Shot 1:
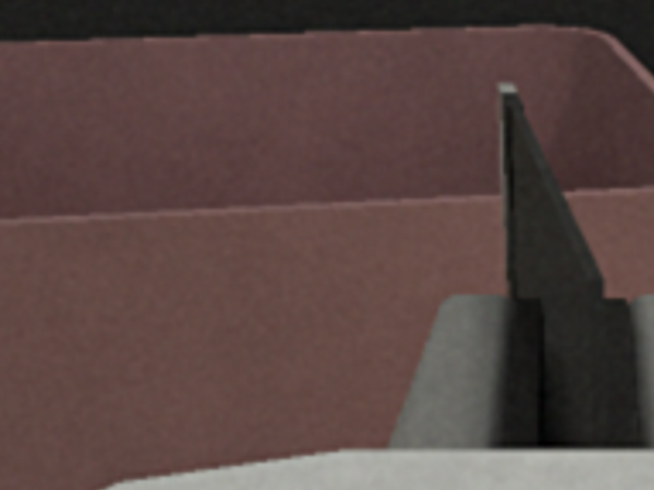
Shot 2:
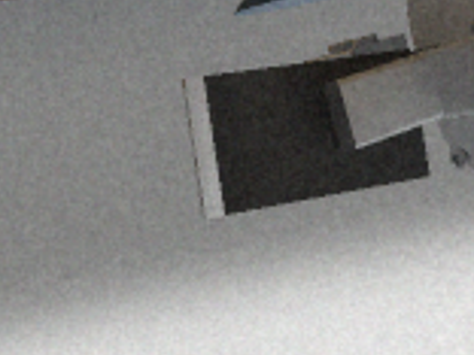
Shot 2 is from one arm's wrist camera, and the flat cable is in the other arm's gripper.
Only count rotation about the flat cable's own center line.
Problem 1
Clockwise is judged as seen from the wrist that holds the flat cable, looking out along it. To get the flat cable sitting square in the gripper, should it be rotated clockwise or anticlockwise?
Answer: Clockwise

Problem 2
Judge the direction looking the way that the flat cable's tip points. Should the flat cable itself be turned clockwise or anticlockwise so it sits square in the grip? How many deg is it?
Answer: Clockwise, 2°

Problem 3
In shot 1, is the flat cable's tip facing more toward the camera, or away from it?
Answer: Away

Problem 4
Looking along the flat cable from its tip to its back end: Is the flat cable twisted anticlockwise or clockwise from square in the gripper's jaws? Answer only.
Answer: Clockwise
